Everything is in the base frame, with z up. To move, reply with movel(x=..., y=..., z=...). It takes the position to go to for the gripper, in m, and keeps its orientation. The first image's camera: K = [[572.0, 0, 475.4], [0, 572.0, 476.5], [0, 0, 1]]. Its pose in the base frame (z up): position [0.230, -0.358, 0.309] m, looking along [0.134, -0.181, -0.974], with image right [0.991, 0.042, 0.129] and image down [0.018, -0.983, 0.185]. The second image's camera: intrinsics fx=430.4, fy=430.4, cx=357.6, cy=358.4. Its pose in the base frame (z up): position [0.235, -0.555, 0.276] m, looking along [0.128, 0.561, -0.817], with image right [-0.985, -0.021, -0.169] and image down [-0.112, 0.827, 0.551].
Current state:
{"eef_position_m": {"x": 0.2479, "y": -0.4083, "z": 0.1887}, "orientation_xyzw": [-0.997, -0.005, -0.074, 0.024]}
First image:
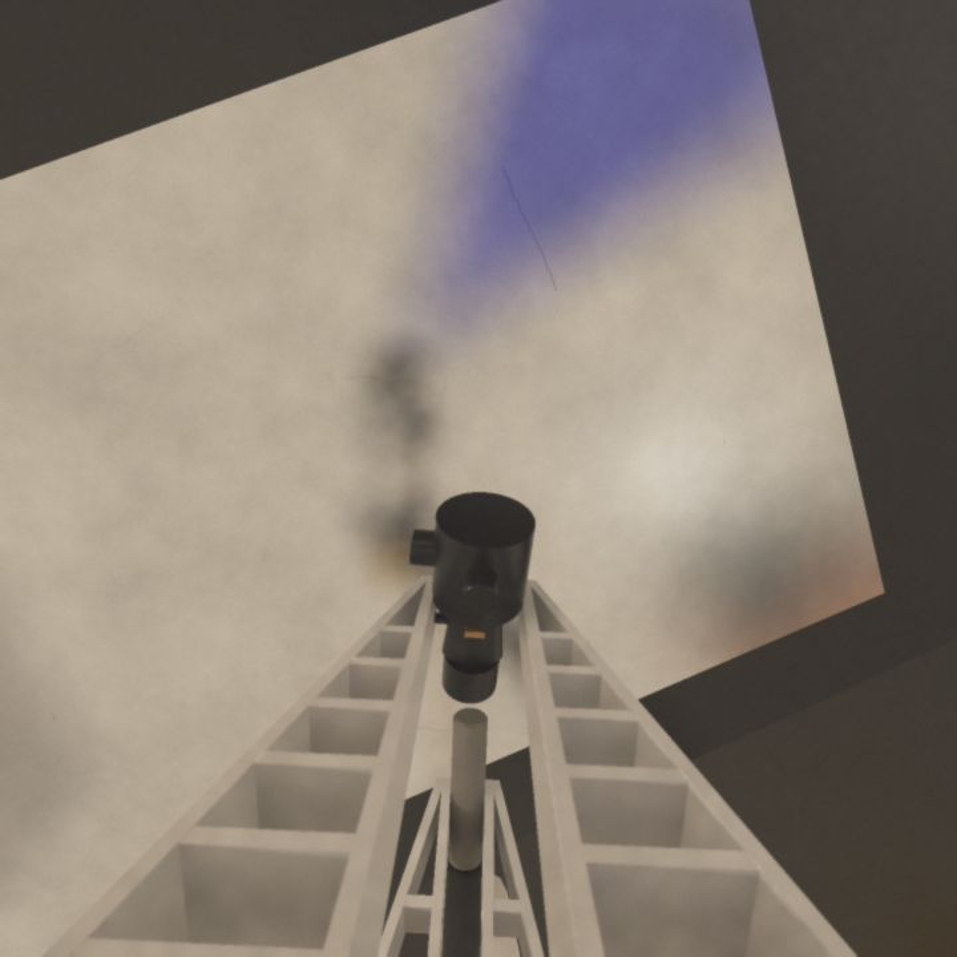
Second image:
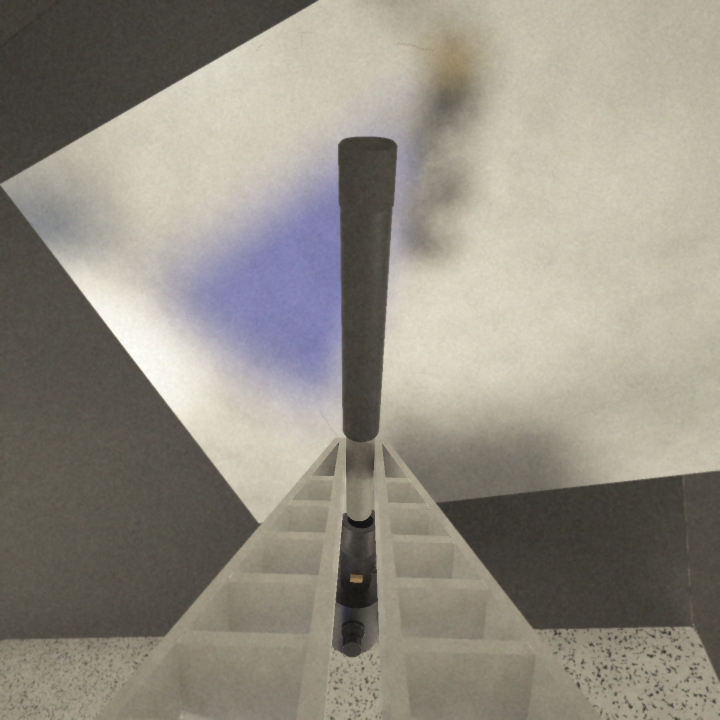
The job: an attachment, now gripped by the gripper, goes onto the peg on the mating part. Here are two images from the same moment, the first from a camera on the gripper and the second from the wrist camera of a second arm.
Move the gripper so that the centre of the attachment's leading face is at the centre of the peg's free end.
movel(x=0.2483, y=-0.4158, z=0.1907)
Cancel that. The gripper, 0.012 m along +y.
movel(x=0.2479, y=-0.3963, z=0.1887)
